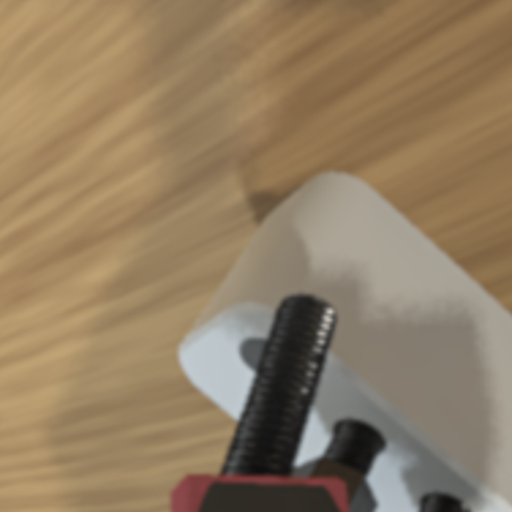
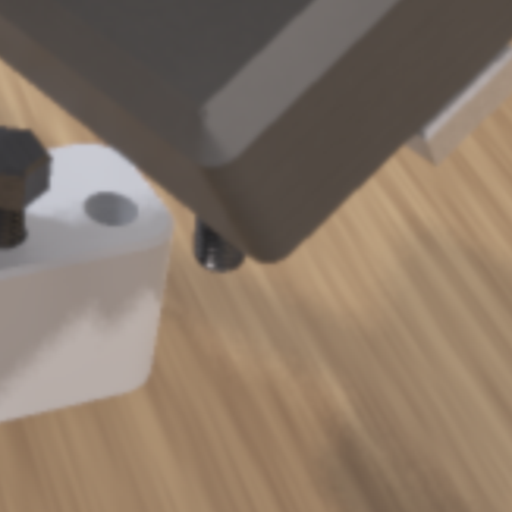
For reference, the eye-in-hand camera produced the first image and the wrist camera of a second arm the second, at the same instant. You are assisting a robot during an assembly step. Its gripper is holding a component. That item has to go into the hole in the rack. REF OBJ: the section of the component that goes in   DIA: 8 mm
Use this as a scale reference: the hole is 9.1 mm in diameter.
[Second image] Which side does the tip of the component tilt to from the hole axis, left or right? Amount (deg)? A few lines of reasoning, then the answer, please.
Tip at (219, 254)
10 mm back along its center line: (222, 209)
If it were straight, that would be at (229, 203)
The difference has a component of 5.9 px left
At about 7.02 px/mm, that's 5.9 / 7.02 = 0.8 mm
Its back end leans asin(0.8 / 10) = 5° that way, so its tip points right
So: right, 5°
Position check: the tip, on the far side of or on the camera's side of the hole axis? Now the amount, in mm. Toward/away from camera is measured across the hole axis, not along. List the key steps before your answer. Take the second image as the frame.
The second image: tip at (219, 254), hole at (110, 208)
The first image: tip at (307, 312), hole at (265, 358)
Let g be the gap along the axis, d the offset away from the second image's camera, and s the offset to the right in the second image
s ≈ 17.6 mm
In the second image it looks -4.4 mm out along the axis: 0.78 g + 0.62 d - 0.03 s = -4.4
In the first image it looks 1.7 mm across the axis (right is positive): -0.78 d - 0.63 s = 1.7
Solving: g = 8.1 mm, d = -16.4 mm
So: camera's side, 16.4 mm
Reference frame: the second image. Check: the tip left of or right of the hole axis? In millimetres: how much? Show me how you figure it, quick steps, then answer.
Tip at (219, 254), hole at (110, 208)
Gap along the axis ≈ 7.9 mm
Pushed straight in, it lands at (211, 293)
Its miss has a component of 113.4 px right
Scale that way ≈ 6.44 px/mm
Offset = 113.4 / 6.44 = 17.6 mm
So: right, 17.6 mm
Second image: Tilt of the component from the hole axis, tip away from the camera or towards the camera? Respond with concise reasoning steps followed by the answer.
Tip at (219, 254)
10 mm back along its center line: (222, 209)
If it were straight, that would be at (229, 203)
The difference has a component of 6.1 px towards the camera
At about 4.09 px/mm, that's 6.1 / 4.09 = 1.5 mm
Its back end leans asin(1.5 / 10) = 9° that way, so its tip points away from the camera
So: away
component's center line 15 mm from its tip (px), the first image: (278, 405)
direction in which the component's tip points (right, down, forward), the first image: [0.37, -0.57, 0.73]
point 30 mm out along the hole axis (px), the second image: (131, 59)
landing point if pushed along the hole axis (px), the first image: (330, 272)
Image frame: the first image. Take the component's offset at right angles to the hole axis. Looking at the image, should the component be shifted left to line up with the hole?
Yes
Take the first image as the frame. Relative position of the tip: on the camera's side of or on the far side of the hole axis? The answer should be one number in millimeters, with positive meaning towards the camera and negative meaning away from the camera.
23.9
